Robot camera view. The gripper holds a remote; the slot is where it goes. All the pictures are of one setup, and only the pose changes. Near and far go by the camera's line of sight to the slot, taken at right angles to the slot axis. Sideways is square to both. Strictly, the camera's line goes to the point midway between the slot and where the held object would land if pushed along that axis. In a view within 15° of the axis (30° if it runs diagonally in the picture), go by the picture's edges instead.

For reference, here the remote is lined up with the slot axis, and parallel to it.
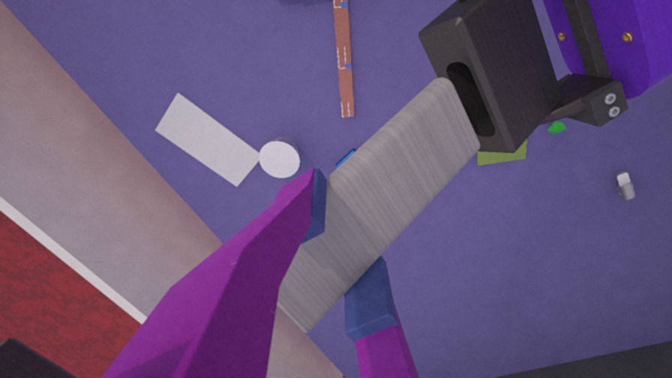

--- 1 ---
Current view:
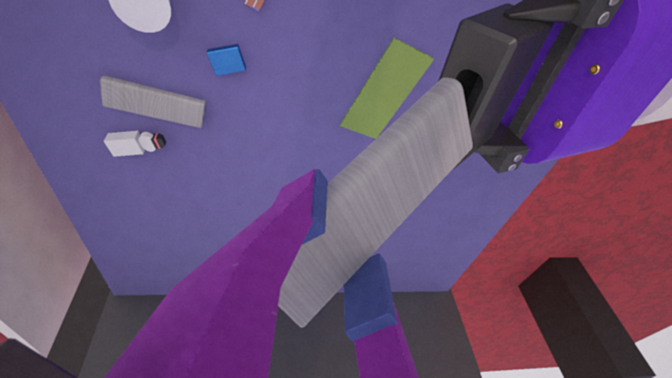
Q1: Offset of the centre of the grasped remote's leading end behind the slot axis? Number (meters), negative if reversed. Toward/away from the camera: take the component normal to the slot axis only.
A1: -0.0037
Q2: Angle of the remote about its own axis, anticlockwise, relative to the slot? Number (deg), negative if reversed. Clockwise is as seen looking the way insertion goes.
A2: 23
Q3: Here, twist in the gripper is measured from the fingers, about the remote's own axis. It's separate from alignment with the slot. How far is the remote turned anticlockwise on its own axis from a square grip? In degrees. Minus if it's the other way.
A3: -16
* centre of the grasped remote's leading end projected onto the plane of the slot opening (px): [464, 110]

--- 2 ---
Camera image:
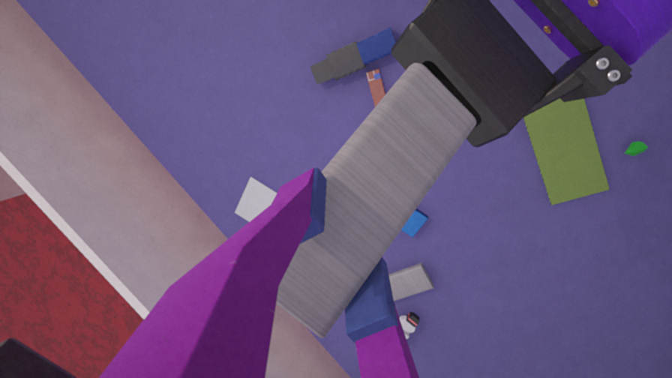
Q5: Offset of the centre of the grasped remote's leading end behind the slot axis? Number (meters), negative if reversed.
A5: -0.0121
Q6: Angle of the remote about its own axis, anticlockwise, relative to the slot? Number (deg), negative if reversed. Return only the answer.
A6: -5
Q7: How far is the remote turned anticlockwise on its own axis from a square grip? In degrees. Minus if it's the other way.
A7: 17
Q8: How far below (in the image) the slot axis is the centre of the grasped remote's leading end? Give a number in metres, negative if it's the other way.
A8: -0.0021
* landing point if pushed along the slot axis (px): [459, 80]

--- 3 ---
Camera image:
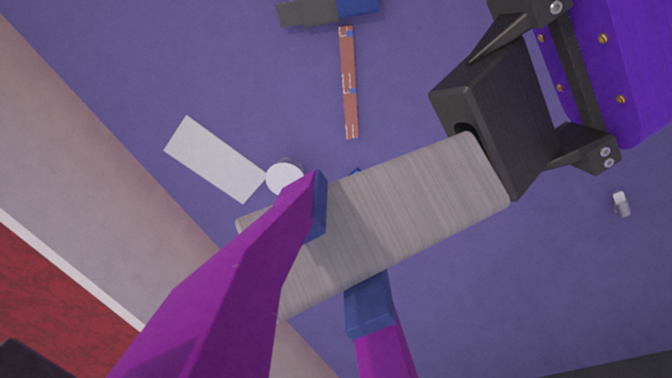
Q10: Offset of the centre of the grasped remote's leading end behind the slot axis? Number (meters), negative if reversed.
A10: -0.0084
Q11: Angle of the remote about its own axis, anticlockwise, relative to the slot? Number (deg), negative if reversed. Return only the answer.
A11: 30
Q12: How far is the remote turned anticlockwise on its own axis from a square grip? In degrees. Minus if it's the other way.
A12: 31
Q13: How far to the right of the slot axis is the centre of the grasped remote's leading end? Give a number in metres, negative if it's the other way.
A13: 0.0071
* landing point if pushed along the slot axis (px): [495, 156]

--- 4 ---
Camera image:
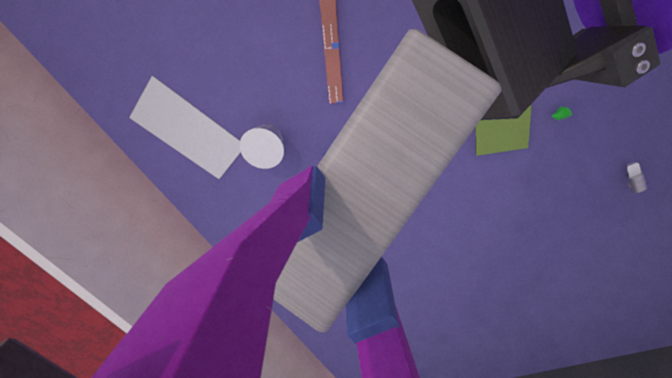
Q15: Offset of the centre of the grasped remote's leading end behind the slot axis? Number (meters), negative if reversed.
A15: -0.0002
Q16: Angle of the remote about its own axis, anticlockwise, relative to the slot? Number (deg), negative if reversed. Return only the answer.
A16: 29
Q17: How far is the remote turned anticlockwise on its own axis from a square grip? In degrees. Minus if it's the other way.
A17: 26
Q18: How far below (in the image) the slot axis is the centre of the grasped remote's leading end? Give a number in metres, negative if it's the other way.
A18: -0.0002
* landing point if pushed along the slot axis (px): [464, 51]
